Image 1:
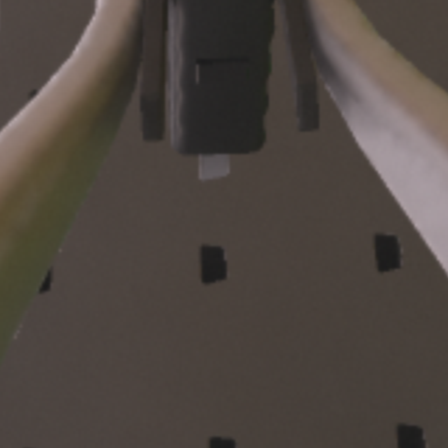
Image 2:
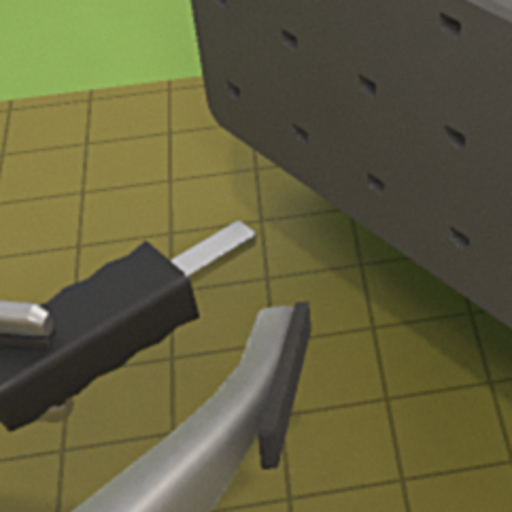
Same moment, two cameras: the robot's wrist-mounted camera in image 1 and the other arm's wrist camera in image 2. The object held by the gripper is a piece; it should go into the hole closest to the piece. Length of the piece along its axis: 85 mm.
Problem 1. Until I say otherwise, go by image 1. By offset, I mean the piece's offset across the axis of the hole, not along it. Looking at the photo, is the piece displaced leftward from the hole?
No

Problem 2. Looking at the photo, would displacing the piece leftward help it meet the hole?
Yes

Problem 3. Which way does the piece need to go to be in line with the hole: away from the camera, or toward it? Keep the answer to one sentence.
It needs to go away from the camera.

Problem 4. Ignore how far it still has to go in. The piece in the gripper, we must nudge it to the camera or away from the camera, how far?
Away from the camera, 6.0 mm.

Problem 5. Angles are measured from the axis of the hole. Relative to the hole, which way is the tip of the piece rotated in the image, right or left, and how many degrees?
Left, 3 degrees

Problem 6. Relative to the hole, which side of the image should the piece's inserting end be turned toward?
Right
